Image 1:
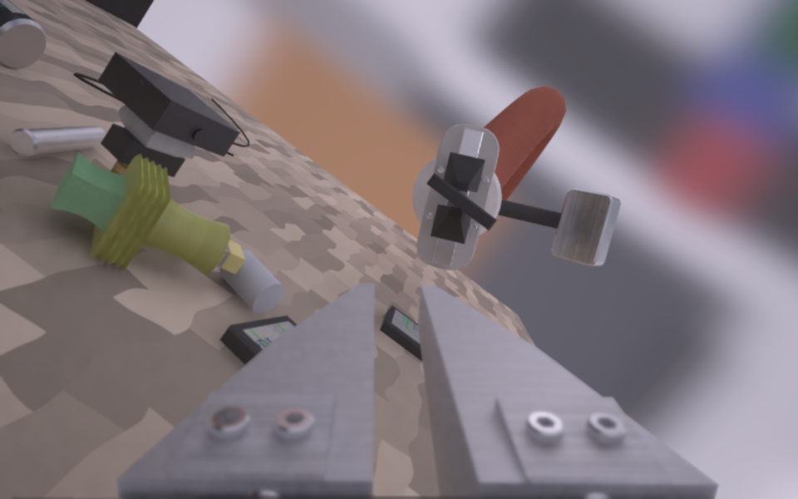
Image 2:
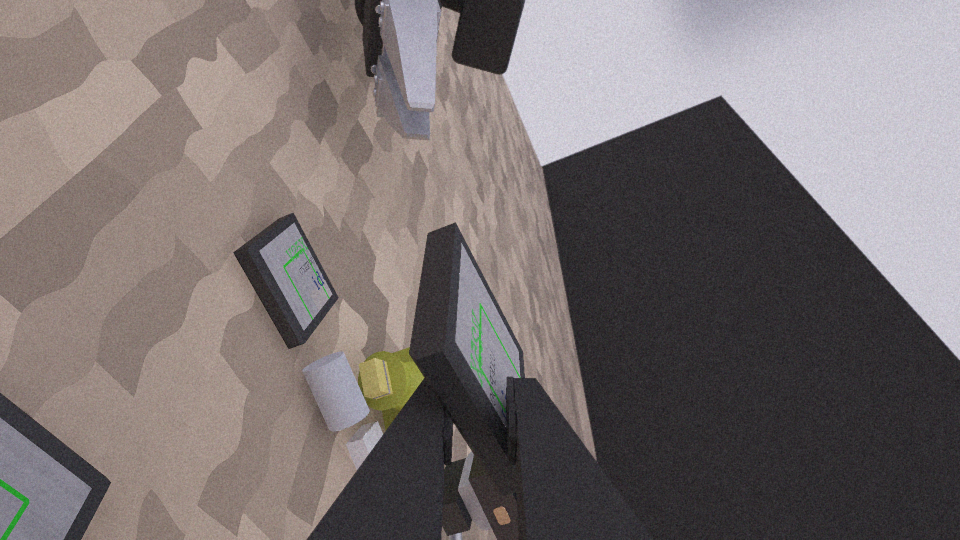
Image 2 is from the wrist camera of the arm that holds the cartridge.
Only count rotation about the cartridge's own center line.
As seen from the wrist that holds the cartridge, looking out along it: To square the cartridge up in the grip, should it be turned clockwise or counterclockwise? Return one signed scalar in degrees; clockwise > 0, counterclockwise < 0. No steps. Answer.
24
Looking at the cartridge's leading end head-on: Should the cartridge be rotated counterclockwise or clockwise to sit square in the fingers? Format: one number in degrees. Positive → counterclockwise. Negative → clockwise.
24
